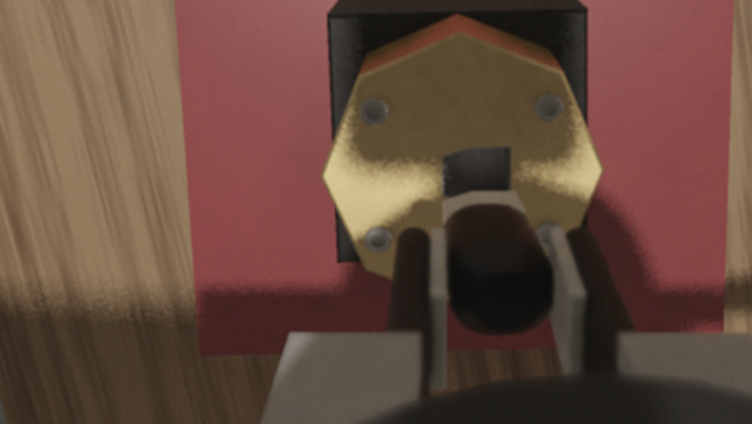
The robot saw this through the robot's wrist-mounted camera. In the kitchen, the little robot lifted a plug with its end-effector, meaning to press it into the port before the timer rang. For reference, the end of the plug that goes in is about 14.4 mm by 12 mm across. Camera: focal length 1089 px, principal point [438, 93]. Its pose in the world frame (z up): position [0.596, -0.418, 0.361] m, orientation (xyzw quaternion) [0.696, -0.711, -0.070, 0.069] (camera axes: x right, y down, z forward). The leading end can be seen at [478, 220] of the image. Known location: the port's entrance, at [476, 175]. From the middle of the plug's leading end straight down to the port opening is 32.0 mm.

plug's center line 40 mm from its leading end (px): [502, 290]
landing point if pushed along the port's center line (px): [473, 176]
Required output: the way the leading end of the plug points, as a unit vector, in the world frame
[-0.03, 0.06, -1.00]
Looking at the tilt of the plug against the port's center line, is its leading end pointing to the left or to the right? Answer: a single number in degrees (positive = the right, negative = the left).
-3.8
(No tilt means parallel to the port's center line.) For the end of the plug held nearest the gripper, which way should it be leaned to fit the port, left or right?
left
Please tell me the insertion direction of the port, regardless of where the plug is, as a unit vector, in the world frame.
[0.00, 0.00, -1.00]
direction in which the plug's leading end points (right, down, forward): [-0.06, -0.16, 0.98]
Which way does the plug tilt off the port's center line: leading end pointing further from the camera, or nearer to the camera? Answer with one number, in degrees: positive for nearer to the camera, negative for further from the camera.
-1.4
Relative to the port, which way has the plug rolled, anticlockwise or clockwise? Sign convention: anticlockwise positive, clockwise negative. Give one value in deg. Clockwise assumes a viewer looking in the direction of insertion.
-1.3
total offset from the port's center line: 0.8 mm
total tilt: 4.0 degrees
